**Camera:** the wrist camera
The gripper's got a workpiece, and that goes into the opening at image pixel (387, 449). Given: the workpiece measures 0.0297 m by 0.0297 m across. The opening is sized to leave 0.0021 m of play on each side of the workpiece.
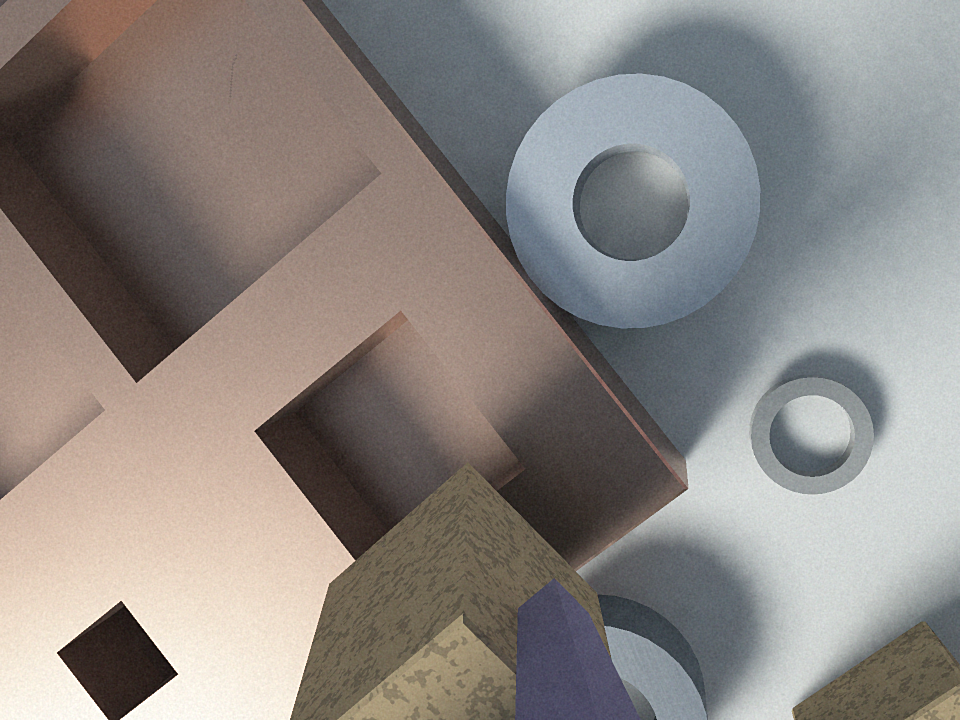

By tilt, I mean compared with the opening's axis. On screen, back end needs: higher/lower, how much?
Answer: Higher, 9°

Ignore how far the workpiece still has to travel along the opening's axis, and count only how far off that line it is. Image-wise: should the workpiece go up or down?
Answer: Up

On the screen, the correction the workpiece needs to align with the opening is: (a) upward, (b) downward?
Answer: (a) upward

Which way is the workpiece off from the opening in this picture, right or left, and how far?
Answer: Right, 16 mm

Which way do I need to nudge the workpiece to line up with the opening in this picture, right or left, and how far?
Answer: Left, 16 mm

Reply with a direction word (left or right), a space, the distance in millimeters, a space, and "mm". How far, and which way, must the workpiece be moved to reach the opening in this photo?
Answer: left 16 mm

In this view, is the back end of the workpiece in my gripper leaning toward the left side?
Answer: No

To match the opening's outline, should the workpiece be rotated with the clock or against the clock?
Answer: with
